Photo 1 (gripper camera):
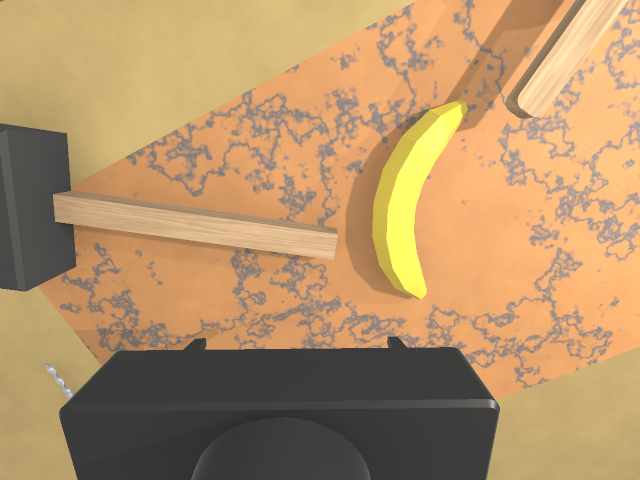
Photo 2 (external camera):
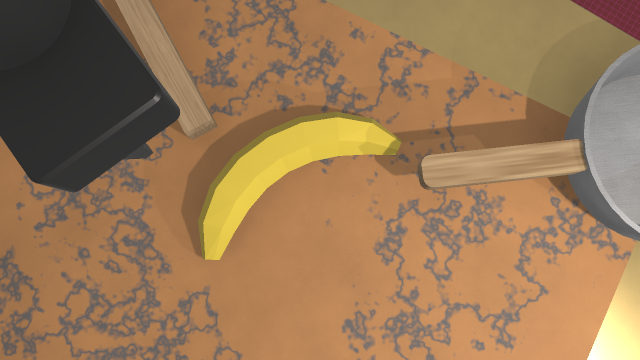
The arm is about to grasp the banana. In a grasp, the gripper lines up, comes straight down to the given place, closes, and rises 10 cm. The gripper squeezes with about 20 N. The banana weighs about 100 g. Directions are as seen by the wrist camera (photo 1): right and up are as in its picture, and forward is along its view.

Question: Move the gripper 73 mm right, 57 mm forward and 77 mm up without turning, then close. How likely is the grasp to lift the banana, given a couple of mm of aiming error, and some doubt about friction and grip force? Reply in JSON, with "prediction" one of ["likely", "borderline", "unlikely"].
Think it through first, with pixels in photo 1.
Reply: Open fingertips: (331, 213) and (468, 213)
Their height above the table: 37 mm
Way in: clear.
Between the pads: nothing. They close 7 mm short of it.
Answer: {"prediction": "unlikely"}
